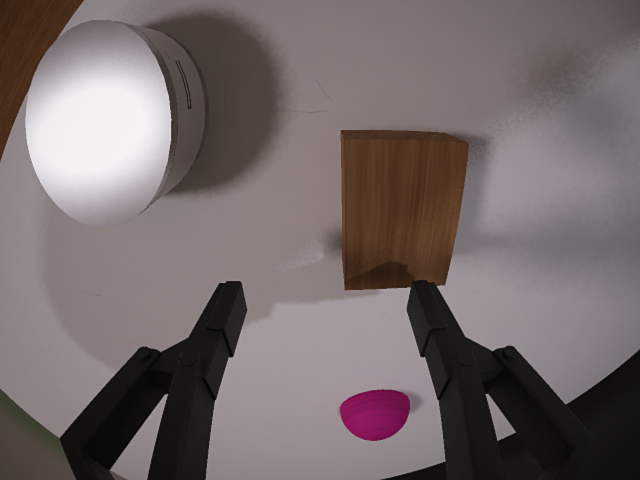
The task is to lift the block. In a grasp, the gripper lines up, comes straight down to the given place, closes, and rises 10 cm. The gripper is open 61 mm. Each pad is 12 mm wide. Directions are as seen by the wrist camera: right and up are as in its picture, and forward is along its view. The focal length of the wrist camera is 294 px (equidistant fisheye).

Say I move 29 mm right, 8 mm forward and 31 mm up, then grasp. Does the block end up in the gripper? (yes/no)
yes

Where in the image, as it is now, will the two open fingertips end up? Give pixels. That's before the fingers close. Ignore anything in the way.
[321, 215] and [467, 216]

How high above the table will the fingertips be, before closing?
21 mm
